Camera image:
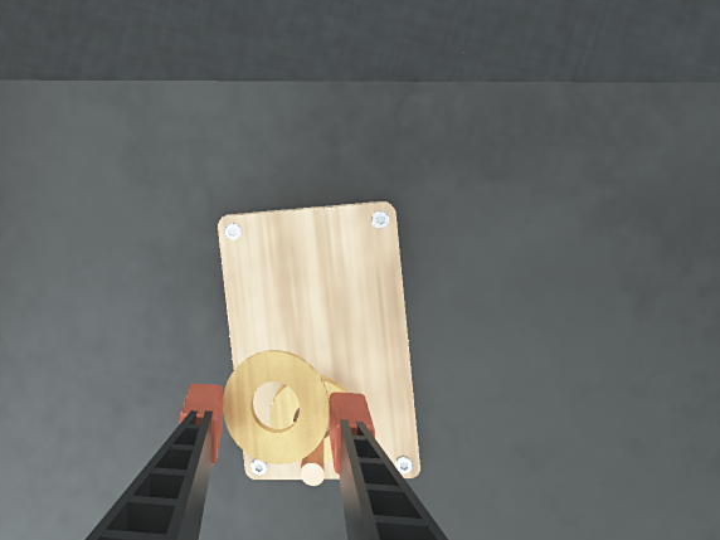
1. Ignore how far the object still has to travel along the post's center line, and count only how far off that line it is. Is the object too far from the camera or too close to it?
Too close to the camera, by 22 mm.
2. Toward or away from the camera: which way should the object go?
Away from the camera
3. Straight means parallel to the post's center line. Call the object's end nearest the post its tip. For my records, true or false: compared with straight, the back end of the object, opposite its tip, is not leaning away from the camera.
True
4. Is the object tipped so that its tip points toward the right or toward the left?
Its tip points toward the right.
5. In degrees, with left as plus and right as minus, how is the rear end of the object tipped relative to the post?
+3°
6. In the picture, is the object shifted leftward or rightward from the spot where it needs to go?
It's shifted leftward.
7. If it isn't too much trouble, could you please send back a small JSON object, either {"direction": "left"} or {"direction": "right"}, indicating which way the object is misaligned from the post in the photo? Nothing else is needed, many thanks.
{"direction": "left"}
